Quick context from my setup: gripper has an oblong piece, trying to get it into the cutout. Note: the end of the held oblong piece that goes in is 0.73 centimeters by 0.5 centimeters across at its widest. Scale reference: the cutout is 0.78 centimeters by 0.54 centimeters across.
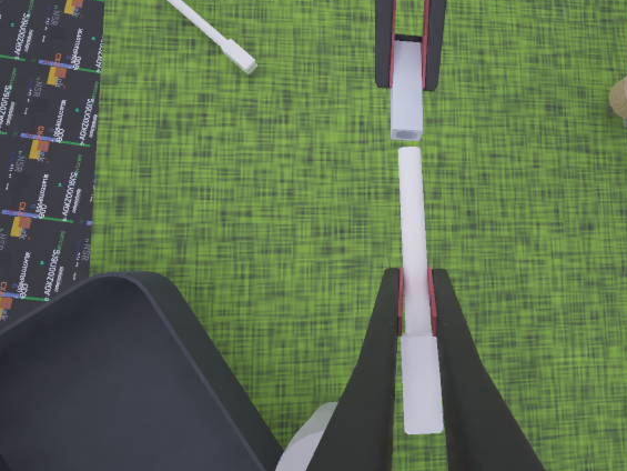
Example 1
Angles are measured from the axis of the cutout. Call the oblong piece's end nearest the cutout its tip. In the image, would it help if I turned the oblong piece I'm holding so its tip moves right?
Yes
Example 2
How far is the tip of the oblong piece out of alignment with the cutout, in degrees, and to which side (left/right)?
2 degrees, left
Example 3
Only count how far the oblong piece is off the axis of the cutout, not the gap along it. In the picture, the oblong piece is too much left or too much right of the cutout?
Too much right
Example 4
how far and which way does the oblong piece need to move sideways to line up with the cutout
0.9 mm left
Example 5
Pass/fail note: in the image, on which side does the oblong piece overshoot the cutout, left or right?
Right
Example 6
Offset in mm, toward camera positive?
4.8 mm
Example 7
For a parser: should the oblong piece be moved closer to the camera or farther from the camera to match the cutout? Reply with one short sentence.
It should be moved farther from the camera.
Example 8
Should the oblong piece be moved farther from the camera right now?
Yes
